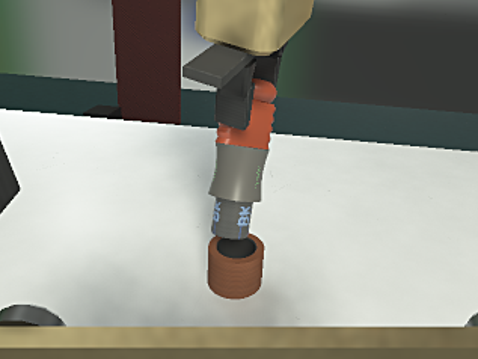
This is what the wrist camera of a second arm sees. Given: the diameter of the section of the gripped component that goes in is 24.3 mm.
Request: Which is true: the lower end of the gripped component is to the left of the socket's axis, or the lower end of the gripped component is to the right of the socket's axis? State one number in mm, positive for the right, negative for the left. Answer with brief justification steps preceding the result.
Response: Tip at (229, 233), socket at (236, 246)
Gap along the axis ≈ 10.7 mm
Pushed straight in, it lands at (228, 247)
Its miss has a component of 7.8 px to the left
Scale that way ≈ 1.52 px/mm
Offset = 7.8 / 1.52 = 5.1 mm
Answer: -5.1
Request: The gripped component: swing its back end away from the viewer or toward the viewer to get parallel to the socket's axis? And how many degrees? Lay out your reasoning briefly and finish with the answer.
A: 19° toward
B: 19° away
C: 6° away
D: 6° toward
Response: If it were straight, the gripped component would be seen about 57° from end-on
It's seen about 76° from end-on
Its back end leans 76 - 57 = 19° away from the viewer, so its tip points toward the viewer
Answer: A
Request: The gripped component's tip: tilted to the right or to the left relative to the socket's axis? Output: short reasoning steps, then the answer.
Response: Tip at (229, 233)
50 mm back along its center line: (241, 157)
If it were straight, that would be at (232, 162)
The difference has a component of 8.2 px to the right
At about 1.62 px/mm, that's 8.2 / 1.62 = 5.1 mm
Its back end leans asin(5.1 / 50) = 6° that way, so its tip points to the left
Answer: left
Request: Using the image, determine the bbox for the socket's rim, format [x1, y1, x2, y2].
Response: [217, 235, 255, 257]
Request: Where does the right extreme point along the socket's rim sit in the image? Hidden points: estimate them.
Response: (255, 246)
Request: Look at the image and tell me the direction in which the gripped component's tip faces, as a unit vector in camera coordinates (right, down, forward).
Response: [-0.15, 0.99, 0.03]
